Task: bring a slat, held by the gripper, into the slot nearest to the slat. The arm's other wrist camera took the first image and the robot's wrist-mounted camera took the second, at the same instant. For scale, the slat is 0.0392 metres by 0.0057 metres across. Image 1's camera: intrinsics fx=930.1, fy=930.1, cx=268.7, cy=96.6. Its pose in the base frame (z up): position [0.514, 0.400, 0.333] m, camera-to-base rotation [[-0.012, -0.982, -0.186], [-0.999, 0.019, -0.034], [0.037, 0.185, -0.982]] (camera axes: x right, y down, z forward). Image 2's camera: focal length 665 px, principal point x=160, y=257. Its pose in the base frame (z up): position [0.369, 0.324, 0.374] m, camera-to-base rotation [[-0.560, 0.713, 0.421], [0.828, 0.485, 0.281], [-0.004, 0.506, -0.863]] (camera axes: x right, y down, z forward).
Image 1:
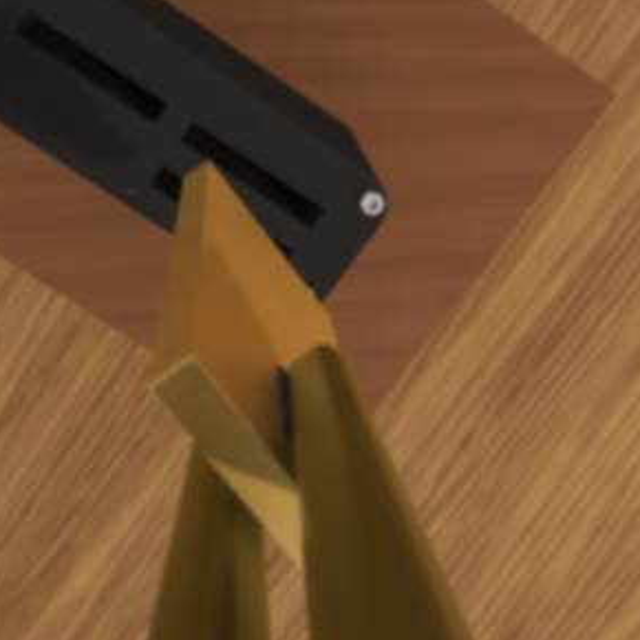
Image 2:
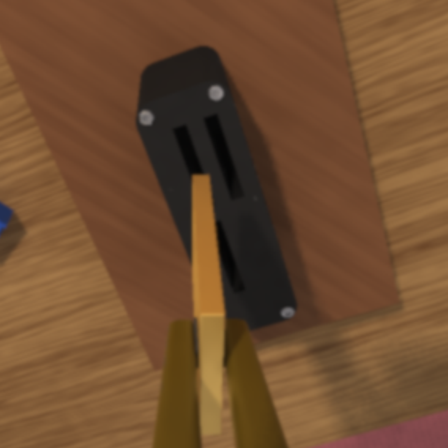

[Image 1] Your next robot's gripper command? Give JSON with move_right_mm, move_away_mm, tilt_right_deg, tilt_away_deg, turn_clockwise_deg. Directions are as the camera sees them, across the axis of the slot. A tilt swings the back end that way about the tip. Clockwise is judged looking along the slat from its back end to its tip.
{"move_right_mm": 0.0, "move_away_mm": 0.0, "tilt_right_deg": 0, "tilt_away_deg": 1, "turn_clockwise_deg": -19}
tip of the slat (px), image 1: x=258, y=247
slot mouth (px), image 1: x=253, y=175
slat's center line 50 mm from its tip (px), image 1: x=270, y=368
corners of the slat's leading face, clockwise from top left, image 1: x=184, y=177, x=208, y=159, x=329, y=316, x=305, y=332
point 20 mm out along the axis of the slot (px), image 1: x=254, y=199
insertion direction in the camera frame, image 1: [-0.04, -0.19, 0.98]
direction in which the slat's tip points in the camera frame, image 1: [-0.04, -0.17, 0.98]
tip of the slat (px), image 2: x=200, y=225
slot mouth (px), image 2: x=194, y=168
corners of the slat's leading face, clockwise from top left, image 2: x=192, y=174, x=209, y=174, x=207, y=271, x=192, y=271
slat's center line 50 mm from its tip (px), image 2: x=206, y=305
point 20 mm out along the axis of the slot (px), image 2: x=196, y=188
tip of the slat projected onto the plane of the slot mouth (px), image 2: x=194, y=168
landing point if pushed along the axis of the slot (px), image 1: x=252, y=175
